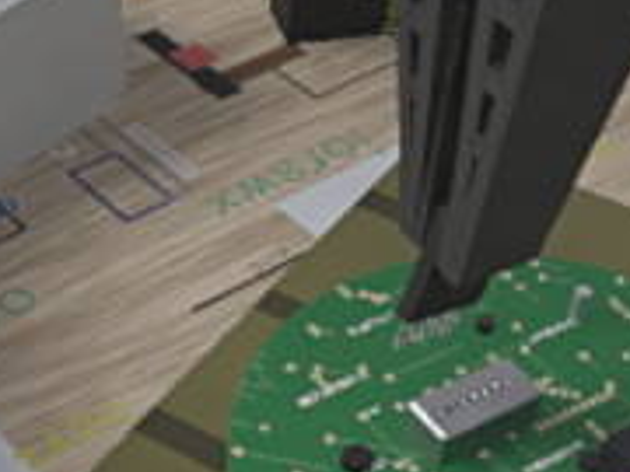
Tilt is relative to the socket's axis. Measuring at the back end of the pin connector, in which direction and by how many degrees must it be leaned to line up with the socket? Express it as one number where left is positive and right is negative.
+10°
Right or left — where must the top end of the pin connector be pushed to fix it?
It must be pushed to the left.
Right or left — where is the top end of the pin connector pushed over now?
It is pushed over to the right.
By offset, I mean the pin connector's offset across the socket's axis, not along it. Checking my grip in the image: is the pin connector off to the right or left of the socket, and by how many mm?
Left, 11.6 mm
